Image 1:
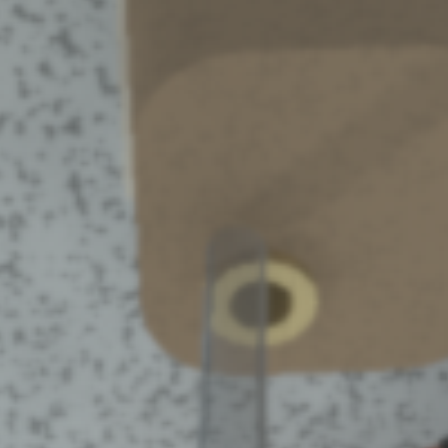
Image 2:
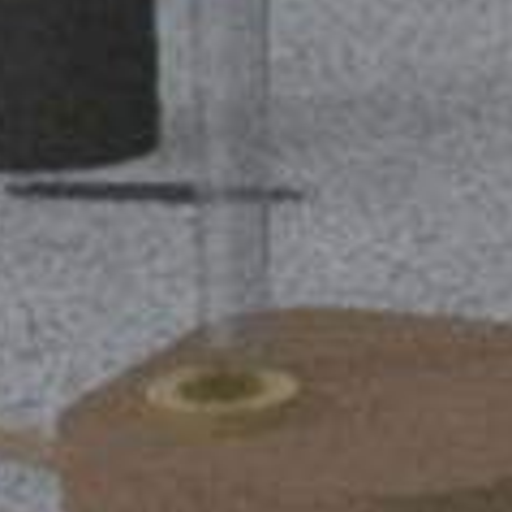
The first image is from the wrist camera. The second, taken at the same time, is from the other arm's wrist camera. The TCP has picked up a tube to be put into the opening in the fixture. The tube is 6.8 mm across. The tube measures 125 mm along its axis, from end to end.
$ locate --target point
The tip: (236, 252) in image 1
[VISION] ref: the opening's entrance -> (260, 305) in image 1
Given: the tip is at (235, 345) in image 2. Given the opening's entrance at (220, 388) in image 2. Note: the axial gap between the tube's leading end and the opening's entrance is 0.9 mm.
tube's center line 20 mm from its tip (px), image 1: (234, 341)
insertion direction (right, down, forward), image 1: [-0.07, -0.76, 0.64]
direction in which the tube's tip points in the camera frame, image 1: [0.00, -0.60, 0.80]
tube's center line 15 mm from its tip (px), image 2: (232, 176)
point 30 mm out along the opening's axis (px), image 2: (203, 31)
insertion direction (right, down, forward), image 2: [0.04, 0.91, 0.42]
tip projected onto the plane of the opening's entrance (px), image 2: (235, 355)
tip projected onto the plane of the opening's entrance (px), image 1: (236, 246)
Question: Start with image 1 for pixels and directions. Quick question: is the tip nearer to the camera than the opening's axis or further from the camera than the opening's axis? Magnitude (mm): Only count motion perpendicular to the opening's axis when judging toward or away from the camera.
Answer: 9.3 mm nearer
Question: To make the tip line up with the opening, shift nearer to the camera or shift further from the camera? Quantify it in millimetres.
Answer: 9.3 mm further
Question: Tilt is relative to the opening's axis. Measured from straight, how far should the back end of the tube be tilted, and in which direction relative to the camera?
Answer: 13°, away from the camera
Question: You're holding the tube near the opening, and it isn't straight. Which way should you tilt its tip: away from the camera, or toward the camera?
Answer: toward
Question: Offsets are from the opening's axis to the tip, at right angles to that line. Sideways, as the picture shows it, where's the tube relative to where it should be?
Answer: Too far left
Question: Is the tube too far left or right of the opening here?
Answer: left
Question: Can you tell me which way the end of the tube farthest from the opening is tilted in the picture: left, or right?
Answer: Left
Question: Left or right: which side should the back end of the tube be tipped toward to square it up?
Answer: Right
